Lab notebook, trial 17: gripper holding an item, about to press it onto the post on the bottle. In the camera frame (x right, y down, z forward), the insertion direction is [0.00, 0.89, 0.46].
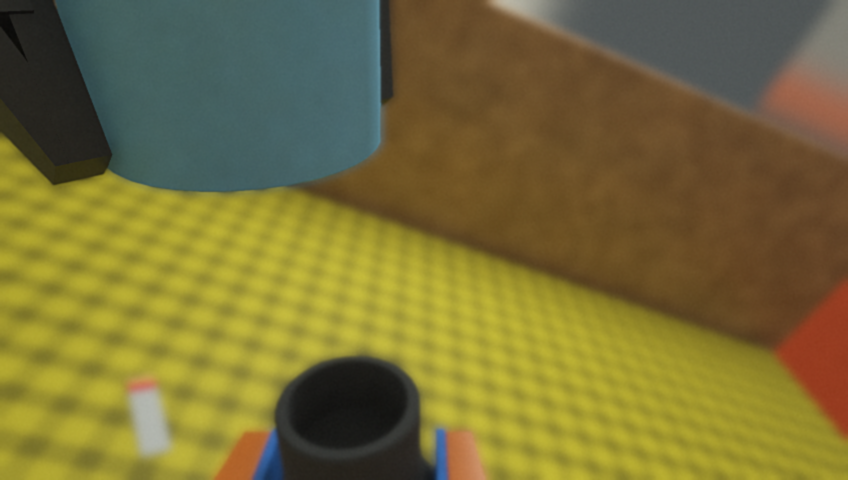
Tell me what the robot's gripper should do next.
Shift the item 7.8 mm to the right and 5.0 mm further from the camera. Then push it straight on.

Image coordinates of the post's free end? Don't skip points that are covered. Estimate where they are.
(348, 400)

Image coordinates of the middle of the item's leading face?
(250, 141)

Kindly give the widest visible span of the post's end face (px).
144 px

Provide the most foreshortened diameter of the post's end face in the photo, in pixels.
102 px

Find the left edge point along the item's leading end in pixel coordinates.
(105, 149)

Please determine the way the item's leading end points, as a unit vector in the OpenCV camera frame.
[-0.03, 0.88, 0.48]

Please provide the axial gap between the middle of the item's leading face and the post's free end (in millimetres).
42.4 mm

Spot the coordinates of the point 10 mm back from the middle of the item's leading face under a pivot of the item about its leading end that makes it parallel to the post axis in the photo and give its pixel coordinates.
(234, 37)

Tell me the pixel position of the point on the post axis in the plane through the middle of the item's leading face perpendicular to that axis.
(323, 124)

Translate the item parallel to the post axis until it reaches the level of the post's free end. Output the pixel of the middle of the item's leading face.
(297, 436)
